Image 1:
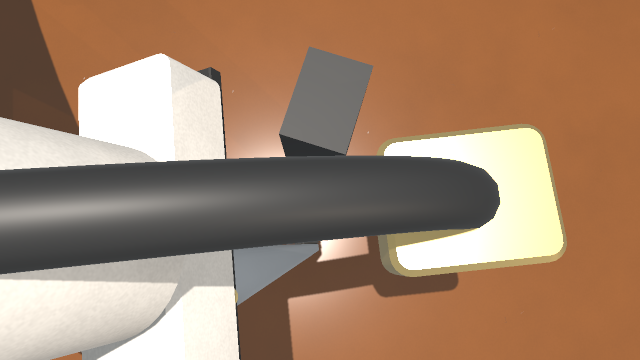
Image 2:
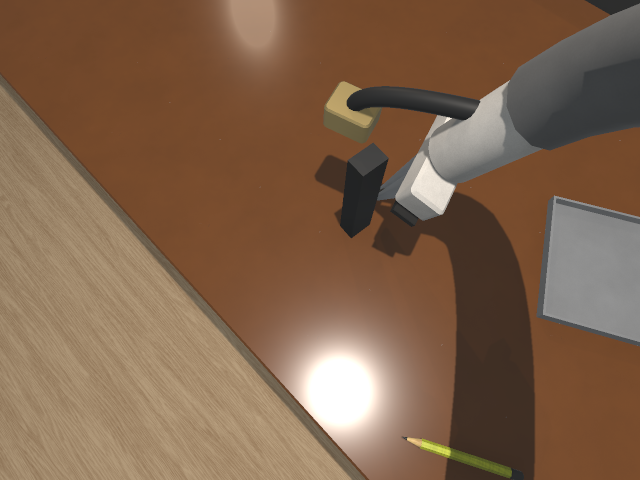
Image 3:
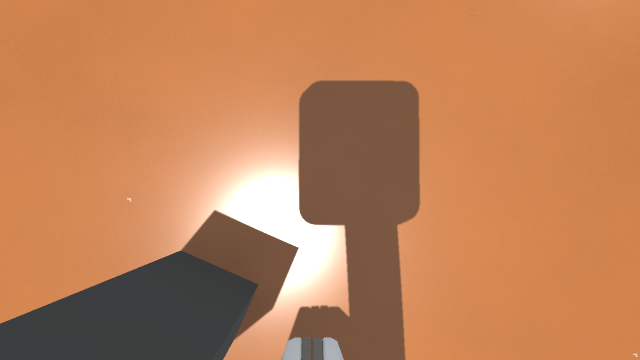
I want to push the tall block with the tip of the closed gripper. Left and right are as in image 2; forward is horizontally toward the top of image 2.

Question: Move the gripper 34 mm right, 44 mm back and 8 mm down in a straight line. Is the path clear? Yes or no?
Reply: No
